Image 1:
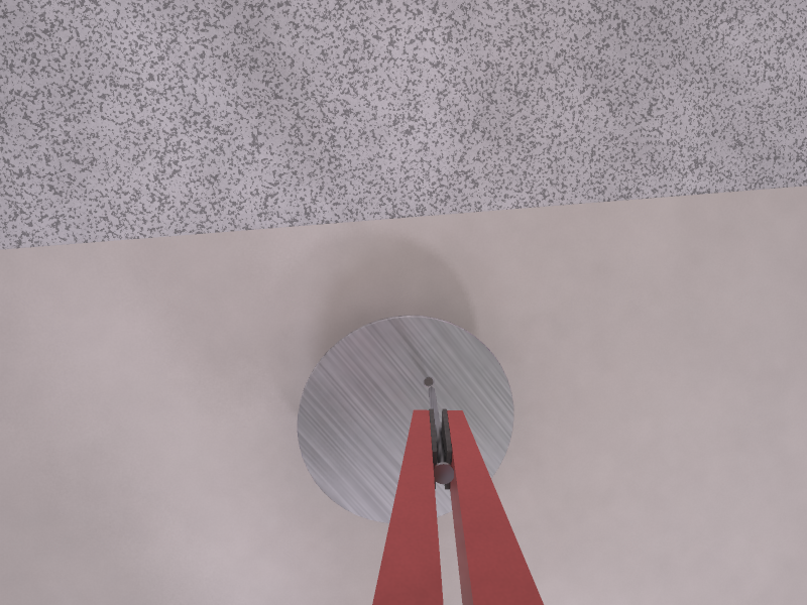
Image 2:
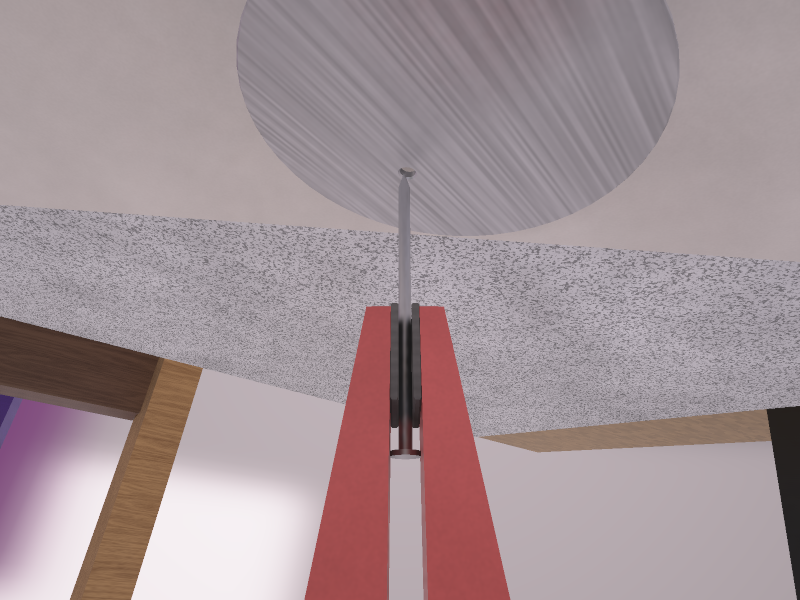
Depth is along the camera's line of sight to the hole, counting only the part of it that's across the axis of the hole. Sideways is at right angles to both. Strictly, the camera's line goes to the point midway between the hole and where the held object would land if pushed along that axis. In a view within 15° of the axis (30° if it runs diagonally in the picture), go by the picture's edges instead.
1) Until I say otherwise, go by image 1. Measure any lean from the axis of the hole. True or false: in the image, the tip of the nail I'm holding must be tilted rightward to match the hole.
False
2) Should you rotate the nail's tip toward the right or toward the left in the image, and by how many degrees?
Toward the left, 7.7°
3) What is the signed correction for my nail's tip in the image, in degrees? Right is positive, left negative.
-7.7°
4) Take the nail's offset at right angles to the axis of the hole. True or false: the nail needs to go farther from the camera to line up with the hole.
False
